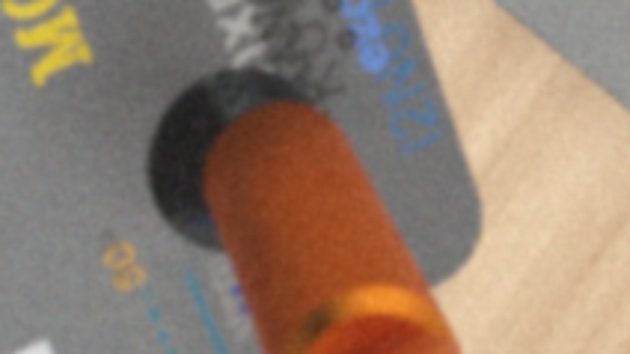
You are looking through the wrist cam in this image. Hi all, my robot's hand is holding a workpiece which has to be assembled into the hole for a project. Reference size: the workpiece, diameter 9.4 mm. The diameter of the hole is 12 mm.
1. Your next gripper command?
Swing the workpiece's tail end 8 degrees to the right and 5 degrees toward the top of the picture, pivoting on its leading end. Shift the workpiece 1.4 mm to the left. Then push it straight in.

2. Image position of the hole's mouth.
(238, 161)

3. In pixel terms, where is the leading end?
(277, 171)

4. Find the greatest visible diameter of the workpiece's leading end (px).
122 px

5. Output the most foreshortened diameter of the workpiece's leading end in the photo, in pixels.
112 px

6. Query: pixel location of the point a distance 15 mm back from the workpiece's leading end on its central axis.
(313, 251)

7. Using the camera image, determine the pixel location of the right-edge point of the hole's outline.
(328, 158)

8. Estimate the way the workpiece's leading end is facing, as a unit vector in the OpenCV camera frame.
[-0.01, -0.47, 0.88]

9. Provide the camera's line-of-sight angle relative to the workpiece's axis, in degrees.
20 degrees

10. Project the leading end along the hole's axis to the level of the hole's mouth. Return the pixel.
(259, 156)

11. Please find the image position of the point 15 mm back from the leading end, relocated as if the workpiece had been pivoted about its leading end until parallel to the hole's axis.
(350, 228)
